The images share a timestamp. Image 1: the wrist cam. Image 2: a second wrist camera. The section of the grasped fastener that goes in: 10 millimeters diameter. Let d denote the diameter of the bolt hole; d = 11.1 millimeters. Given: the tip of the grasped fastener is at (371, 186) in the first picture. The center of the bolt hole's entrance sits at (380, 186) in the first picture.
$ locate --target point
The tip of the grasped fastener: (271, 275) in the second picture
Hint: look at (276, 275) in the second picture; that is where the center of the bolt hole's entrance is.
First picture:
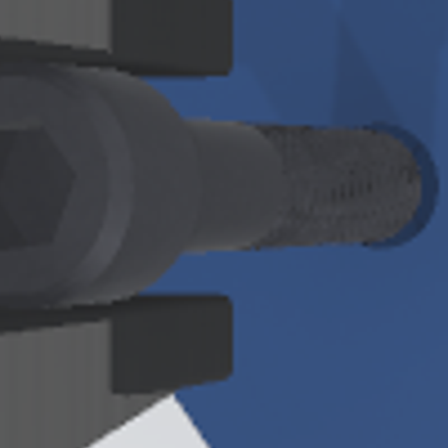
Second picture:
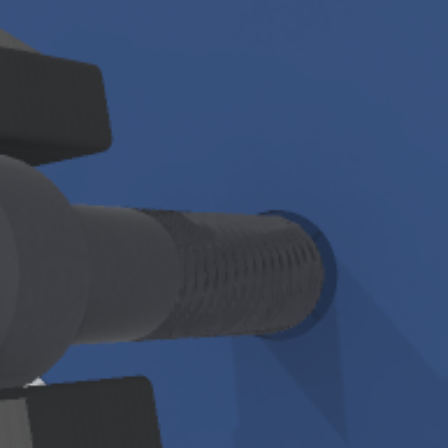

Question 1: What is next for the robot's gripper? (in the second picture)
It's lined up and straight, so push it straight in.
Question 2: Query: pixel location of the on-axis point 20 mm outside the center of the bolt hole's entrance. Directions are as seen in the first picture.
(270, 186)
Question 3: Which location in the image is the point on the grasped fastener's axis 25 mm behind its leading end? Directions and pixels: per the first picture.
(227, 185)
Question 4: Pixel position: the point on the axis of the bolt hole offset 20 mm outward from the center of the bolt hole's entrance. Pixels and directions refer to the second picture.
(159, 274)
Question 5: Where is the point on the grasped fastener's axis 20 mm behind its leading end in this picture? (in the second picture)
(153, 274)
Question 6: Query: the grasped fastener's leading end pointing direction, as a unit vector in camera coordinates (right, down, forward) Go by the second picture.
[0.25, 0.00, 0.97]
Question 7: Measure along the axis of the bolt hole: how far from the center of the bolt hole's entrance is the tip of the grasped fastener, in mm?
1.3 mm
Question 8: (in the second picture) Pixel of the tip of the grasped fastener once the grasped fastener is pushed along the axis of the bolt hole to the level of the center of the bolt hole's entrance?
(278, 275)
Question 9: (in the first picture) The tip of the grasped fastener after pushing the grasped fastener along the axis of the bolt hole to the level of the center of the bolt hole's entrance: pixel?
(378, 186)
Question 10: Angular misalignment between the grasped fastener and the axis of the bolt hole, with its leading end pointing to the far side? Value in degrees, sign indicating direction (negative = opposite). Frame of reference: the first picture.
0
